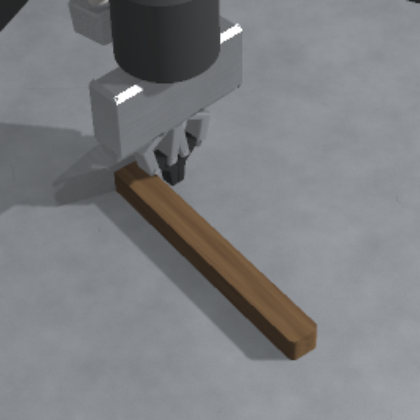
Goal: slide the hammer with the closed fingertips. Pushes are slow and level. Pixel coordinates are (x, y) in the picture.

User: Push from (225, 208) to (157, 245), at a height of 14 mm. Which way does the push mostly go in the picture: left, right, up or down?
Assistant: left

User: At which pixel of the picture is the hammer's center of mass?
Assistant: (131, 170)

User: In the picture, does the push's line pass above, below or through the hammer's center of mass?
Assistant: Below it

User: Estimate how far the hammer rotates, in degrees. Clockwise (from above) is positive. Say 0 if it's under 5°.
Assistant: 28
